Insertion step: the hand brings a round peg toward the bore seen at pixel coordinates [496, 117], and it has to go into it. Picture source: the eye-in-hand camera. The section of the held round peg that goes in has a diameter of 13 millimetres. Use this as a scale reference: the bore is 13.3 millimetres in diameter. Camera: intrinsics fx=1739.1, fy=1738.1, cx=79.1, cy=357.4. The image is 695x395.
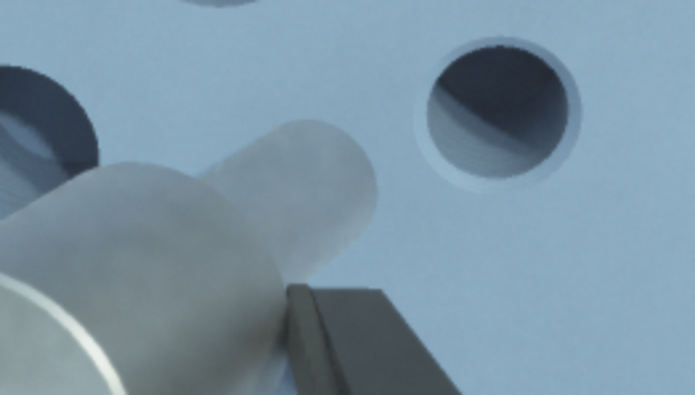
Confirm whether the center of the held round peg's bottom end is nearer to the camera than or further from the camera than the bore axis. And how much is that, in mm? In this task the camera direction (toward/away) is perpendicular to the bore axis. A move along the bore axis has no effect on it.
further, 6 mm
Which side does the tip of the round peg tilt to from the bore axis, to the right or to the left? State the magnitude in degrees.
right, 18 deg
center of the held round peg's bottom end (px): (312, 186)
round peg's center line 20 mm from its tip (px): (218, 256)
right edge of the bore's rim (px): (567, 127)
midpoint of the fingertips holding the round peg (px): (79, 310)
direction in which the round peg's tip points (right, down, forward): [0.51, -0.38, 0.78]
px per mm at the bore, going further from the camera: 10.2
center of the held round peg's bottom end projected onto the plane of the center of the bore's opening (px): (321, 156)
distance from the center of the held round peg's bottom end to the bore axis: 17 mm
